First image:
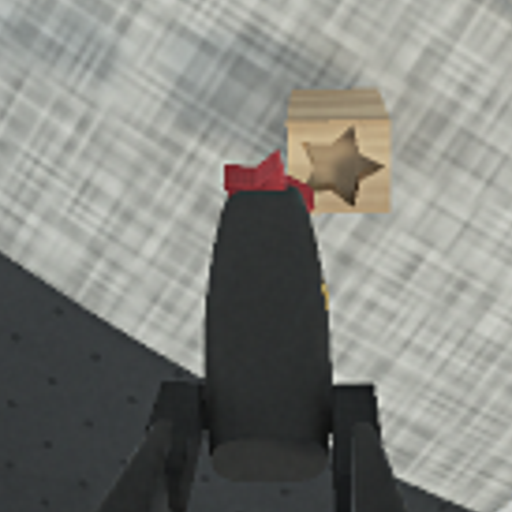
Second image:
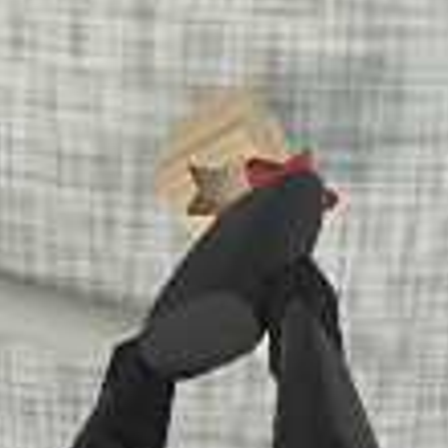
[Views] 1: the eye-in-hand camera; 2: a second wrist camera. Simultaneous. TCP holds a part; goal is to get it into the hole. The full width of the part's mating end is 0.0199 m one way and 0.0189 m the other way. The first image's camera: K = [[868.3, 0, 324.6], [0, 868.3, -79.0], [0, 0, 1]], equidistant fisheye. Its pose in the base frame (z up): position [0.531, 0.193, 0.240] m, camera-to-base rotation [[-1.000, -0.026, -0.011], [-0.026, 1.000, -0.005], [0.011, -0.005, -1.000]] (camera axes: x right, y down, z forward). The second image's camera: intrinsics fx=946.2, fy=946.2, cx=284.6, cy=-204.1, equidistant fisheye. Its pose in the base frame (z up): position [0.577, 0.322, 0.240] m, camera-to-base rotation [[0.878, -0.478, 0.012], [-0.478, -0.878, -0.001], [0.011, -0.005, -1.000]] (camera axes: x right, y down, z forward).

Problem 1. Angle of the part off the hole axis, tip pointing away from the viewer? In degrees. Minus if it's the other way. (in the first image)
-12
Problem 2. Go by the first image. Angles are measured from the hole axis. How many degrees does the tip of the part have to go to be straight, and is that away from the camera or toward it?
12°, away from the camera
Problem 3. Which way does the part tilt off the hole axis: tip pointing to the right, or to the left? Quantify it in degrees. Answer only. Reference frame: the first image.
left, 4 deg
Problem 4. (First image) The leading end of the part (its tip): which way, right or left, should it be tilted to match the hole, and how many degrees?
Right, 4°
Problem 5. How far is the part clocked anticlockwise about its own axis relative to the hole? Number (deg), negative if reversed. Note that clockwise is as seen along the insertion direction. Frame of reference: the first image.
0
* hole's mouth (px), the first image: (339, 167)
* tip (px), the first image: (264, 186)
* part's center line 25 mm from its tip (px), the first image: (265, 249)
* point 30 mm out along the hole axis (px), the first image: (342, 207)
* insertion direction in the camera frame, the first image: [-0.01, 0.00, 1.00]
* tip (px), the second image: (290, 188)
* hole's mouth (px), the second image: (224, 193)
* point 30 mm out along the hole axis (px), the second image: (216, 253)
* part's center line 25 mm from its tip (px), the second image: (270, 221)
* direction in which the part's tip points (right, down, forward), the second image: [0.15, 0.16, 0.98]
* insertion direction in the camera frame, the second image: [-0.01, 0.00, 1.00]
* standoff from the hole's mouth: 16 mm
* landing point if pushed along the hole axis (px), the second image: (288, 160)
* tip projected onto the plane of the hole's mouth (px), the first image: (268, 167)
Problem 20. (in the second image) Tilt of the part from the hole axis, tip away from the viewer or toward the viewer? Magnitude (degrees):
away, 9 deg
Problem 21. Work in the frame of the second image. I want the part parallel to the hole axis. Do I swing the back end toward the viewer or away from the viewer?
away
